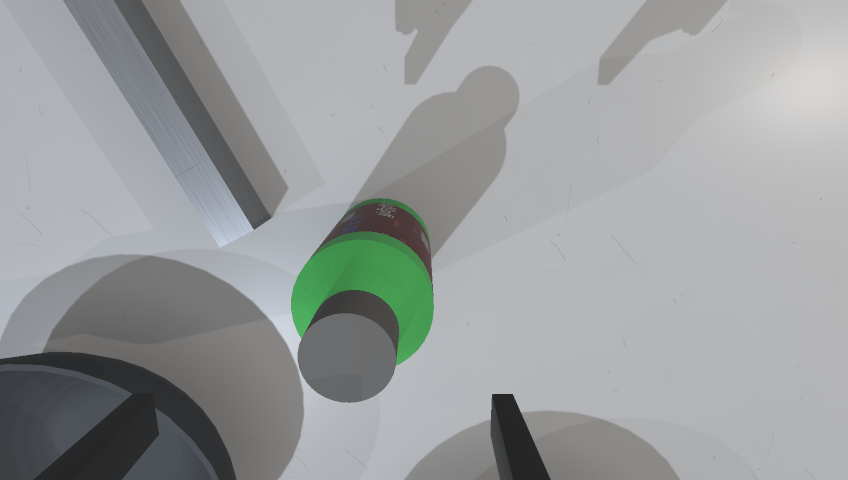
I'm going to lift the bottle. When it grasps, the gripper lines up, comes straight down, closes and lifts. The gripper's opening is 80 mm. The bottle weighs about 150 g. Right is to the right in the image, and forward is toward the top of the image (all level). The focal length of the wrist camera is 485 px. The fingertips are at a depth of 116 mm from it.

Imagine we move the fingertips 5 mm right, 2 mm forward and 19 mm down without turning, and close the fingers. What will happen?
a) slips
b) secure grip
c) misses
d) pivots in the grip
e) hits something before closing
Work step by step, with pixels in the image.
Open fingertips: (210, 367) and (499, 367)
Their height above the table: 127 mm
Way in: clear.
Between the pads: nothing. They close 4 mm short of it.
Answer: c

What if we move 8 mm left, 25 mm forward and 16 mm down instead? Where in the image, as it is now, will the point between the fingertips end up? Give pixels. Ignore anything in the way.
(301, 291)

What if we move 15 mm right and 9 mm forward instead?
(384, 380)
